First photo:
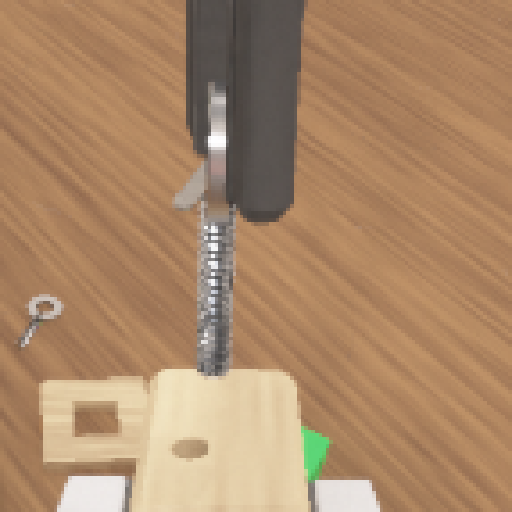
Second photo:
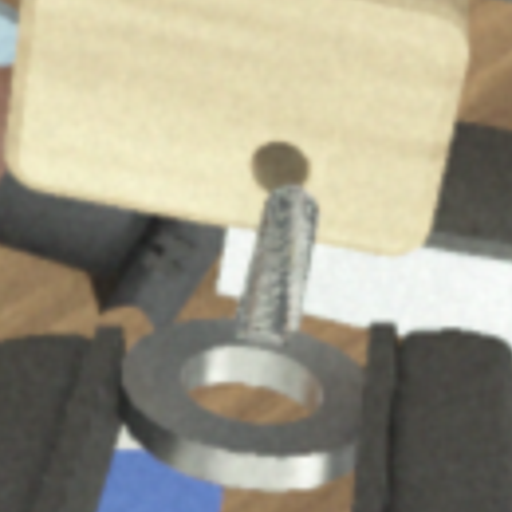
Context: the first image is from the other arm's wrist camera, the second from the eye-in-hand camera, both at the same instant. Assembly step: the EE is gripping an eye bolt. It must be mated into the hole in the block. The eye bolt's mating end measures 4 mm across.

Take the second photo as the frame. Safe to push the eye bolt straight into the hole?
Not yet. Move the eye bolt 0.14 cm left and 0.26 cm to the far side. Then push it straight in.
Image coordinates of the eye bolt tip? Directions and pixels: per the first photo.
(212, 370)
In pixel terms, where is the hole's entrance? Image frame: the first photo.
(190, 447)
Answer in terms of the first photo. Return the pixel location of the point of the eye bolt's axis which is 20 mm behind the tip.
(218, 203)
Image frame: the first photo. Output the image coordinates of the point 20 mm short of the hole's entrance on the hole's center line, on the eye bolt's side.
(191, 296)
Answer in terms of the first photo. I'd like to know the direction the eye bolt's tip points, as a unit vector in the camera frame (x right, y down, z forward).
[-0.05, 0.92, 0.40]
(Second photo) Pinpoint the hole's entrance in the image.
(279, 168)
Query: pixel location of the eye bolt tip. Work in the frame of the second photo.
(292, 210)
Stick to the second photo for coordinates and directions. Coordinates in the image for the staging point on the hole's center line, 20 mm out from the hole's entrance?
(252, 298)
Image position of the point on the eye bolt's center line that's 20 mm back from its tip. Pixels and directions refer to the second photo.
(259, 354)
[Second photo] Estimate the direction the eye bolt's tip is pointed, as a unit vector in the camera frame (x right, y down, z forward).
[-0.03, -0.47, 0.88]
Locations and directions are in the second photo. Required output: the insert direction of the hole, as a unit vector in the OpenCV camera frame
[-0.04, -0.49, 0.87]
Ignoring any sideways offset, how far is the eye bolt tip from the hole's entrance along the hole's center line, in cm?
1.15 cm
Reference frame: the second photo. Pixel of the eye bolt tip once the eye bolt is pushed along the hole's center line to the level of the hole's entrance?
(305, 141)
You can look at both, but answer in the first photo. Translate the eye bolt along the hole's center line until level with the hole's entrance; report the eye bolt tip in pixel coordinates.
(211, 455)
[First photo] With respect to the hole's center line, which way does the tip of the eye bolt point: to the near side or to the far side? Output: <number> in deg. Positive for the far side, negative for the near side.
-1
